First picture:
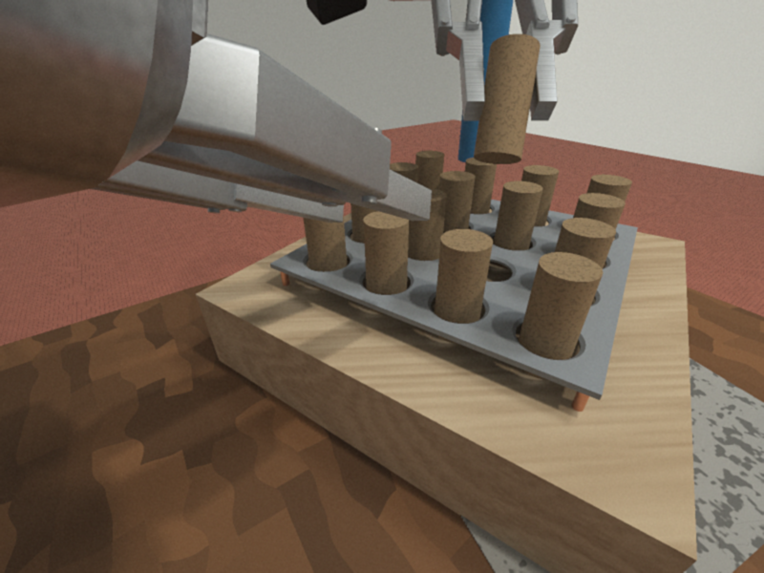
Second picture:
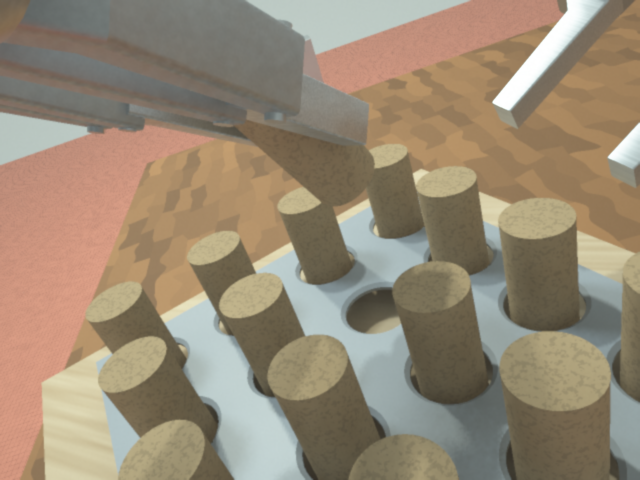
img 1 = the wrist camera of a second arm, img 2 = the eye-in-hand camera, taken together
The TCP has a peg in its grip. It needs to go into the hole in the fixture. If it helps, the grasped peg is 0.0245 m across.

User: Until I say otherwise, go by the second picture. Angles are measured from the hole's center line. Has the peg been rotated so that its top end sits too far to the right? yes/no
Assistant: no
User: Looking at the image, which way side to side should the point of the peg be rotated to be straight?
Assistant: Left
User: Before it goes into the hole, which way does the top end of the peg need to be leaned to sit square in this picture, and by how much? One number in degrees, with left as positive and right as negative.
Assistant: -21°
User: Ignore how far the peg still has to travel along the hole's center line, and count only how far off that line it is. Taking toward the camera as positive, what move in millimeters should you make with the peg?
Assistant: -5 mm
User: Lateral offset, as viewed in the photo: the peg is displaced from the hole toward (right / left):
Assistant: Right
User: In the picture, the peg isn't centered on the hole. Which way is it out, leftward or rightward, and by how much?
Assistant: Rightward, 3 mm
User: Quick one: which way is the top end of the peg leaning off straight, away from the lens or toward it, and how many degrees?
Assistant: Toward the lens, 19°
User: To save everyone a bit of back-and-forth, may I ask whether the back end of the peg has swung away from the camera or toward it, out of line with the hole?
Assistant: Toward
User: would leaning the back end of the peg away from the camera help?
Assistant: yes
